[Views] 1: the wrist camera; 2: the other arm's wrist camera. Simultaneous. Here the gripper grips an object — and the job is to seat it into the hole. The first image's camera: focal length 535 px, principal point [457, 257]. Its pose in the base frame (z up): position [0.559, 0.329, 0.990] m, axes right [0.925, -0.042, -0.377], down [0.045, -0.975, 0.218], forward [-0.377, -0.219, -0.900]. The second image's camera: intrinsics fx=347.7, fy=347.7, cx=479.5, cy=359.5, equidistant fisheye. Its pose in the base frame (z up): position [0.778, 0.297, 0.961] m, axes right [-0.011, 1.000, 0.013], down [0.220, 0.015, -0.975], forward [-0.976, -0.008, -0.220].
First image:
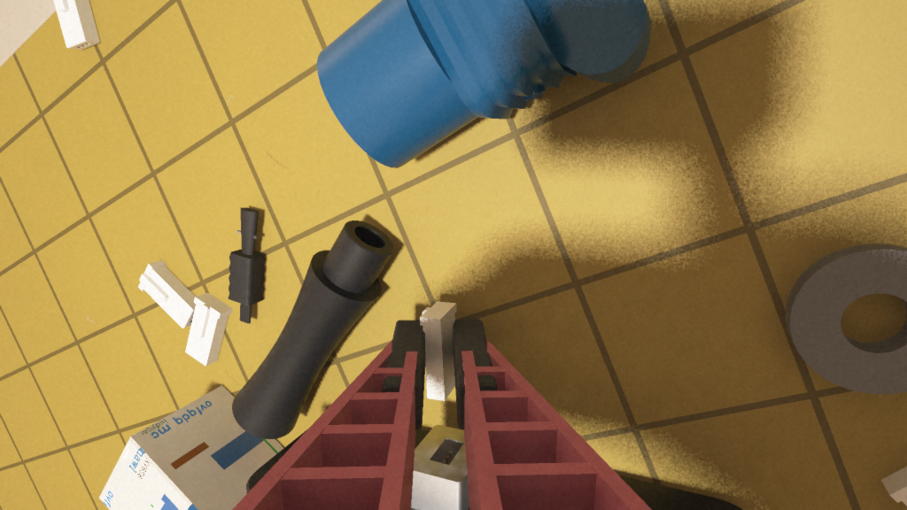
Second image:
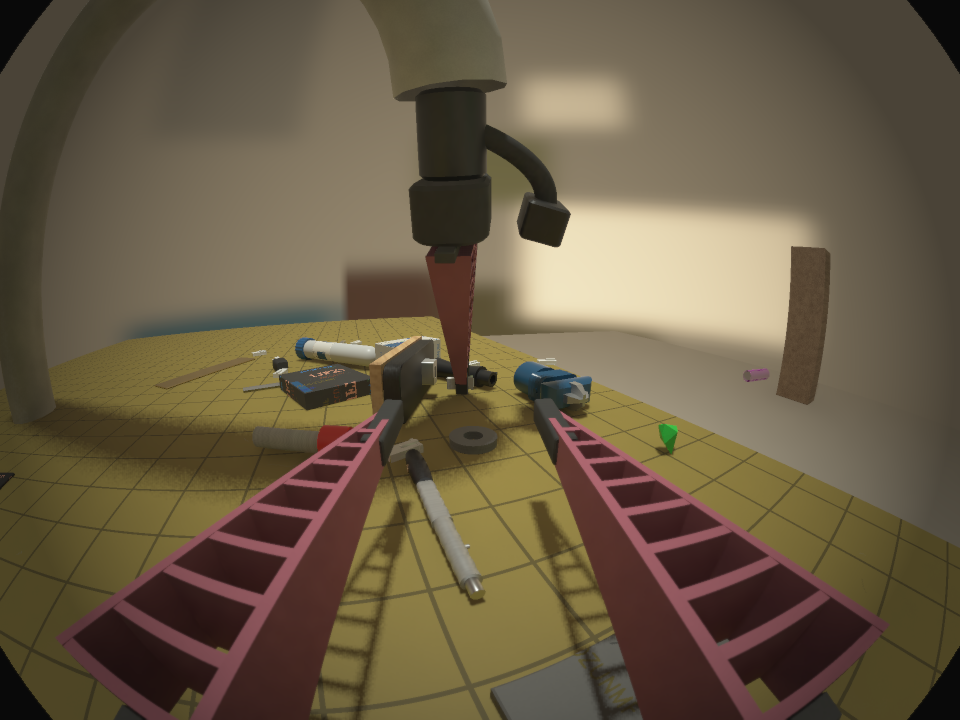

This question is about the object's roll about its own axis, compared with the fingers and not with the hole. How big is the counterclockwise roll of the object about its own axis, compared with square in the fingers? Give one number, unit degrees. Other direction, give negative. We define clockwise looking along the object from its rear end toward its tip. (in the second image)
-22
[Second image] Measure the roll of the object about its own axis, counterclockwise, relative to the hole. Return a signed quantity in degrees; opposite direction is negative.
2
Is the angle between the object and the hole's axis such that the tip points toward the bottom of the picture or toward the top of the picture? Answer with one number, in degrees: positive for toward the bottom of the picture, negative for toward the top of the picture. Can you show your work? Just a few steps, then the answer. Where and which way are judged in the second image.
Tip at [447, 383]
20 mm back along its center line: [471, 382]
If it were straight, that would be at [471, 384]
The difference has a component of 1.3 px toward the top of the picture
At about 1.24 px/mm, that's 1.3 / 1.24 = 1.0 mm
Its rear end leans asin(1.0 / 20) = 3° that way, so its tip points toward the bottom of the picture
=> 3
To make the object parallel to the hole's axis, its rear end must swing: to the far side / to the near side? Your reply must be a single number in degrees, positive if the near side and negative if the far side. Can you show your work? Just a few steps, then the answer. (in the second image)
If it were straight, the object would be seen about 82° from end-on
It's seen about 82° from end-on
Its rear end leans 82 - 82 = 0°
=> 0
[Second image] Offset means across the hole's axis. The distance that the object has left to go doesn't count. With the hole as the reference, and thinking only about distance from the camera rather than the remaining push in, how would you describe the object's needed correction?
Closer to the camera
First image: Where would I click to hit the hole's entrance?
[447, 450]
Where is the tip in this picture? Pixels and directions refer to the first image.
[443, 391]
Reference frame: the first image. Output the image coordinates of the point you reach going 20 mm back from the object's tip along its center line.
[439, 314]
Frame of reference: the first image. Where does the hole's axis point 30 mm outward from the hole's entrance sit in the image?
[447, 326]
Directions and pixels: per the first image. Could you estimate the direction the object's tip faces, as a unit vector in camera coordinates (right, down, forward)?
[0.04, 0.96, 0.27]
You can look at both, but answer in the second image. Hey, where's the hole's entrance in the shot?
[435, 372]
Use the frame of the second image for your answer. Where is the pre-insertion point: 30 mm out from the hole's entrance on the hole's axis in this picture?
[473, 373]
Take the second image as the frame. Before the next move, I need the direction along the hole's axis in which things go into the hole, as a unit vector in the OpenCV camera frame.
[-1.00, -0.03, 0.06]
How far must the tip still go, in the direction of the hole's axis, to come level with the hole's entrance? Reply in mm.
8.5 mm
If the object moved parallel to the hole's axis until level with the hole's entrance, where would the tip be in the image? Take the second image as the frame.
[436, 382]
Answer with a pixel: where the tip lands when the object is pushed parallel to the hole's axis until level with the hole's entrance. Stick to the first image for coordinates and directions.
[443, 422]
